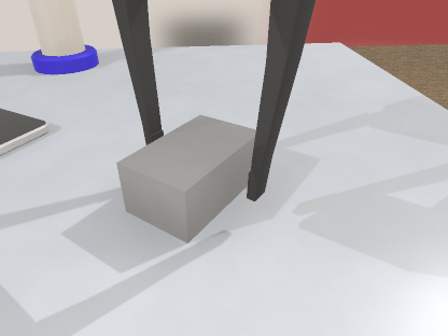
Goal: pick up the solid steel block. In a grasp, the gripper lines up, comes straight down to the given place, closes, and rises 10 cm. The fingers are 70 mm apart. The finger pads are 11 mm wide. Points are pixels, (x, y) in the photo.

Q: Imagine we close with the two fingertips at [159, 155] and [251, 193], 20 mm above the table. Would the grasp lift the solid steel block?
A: Yes.
